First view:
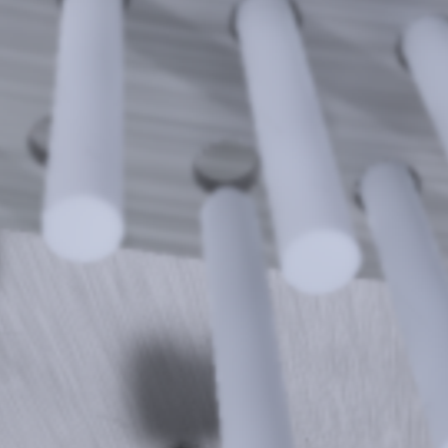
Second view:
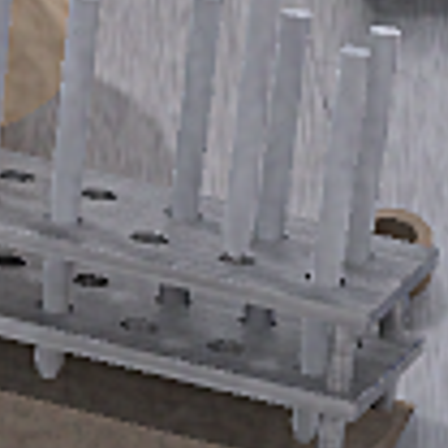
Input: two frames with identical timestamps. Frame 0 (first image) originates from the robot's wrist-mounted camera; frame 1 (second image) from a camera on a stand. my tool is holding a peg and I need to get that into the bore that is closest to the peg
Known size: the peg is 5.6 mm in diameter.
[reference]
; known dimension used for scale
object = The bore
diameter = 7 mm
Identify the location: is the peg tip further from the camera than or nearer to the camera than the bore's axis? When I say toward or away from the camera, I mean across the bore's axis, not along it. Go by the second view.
nearer
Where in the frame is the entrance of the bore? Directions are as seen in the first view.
(227, 169)
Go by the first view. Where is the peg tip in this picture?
(226, 197)
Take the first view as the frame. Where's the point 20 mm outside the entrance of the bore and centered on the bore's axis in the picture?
(242, 278)
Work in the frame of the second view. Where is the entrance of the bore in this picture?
(236, 258)
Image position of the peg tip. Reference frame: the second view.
(234, 255)
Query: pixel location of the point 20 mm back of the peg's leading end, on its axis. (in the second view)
(247, 149)
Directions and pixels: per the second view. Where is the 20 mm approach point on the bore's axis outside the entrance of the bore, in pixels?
(249, 152)
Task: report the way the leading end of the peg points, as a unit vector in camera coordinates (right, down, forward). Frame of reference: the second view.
[-0.12, 0.92, 0.38]
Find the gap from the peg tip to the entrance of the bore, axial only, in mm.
1.3 mm
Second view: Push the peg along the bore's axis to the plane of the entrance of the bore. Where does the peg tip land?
(233, 262)
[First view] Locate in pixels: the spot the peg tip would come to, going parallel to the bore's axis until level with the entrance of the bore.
(225, 190)
